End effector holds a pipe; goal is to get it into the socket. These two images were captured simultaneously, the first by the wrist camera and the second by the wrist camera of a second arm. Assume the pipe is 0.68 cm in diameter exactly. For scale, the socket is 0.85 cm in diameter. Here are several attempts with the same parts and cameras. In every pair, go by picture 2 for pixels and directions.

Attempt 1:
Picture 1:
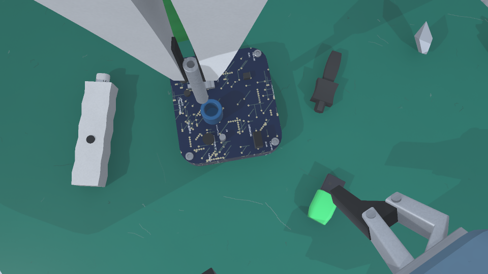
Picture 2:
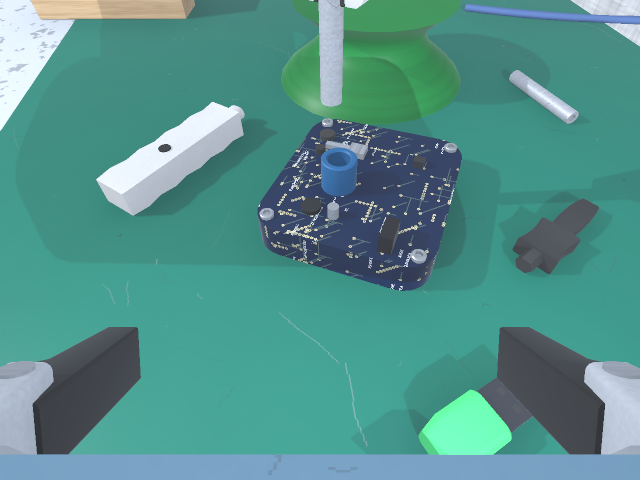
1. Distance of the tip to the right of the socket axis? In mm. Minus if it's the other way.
-2.8
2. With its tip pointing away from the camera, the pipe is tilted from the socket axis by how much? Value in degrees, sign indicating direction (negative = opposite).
0
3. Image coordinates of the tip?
(331, 100)

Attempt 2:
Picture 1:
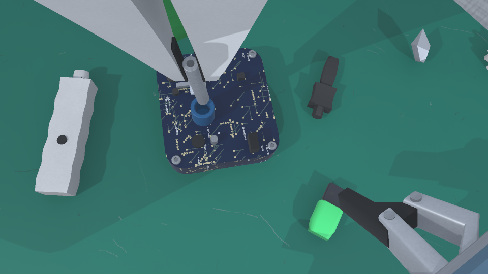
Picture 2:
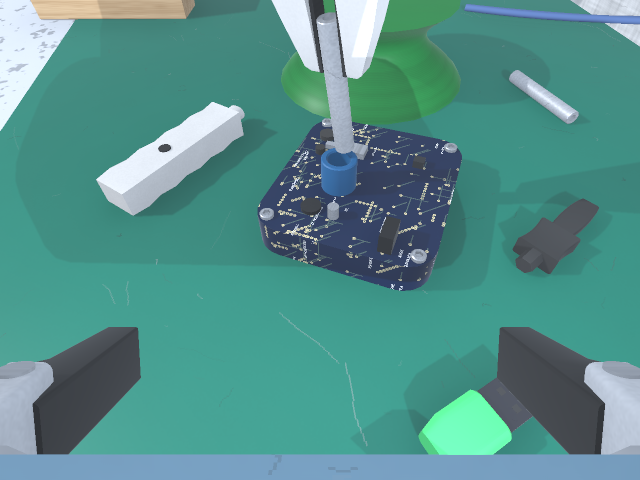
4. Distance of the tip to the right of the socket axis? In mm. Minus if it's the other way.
+1.9
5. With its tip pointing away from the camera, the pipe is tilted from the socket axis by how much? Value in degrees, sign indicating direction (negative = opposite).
+3
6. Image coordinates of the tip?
(344, 147)

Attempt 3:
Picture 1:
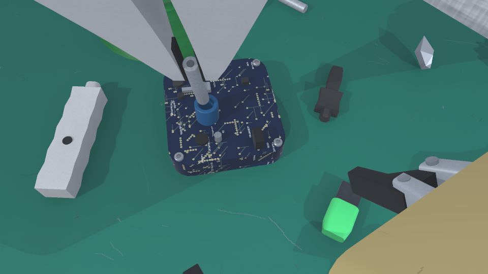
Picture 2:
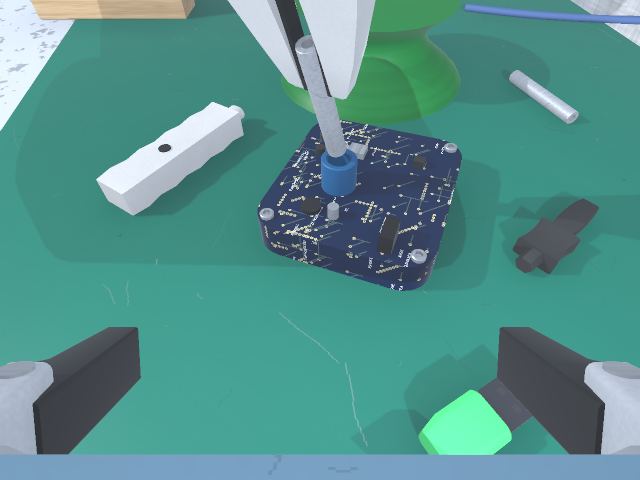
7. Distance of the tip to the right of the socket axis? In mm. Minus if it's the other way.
-0.9
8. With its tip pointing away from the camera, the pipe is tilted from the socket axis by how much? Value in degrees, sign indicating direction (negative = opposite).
+17
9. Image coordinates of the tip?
(336, 149)
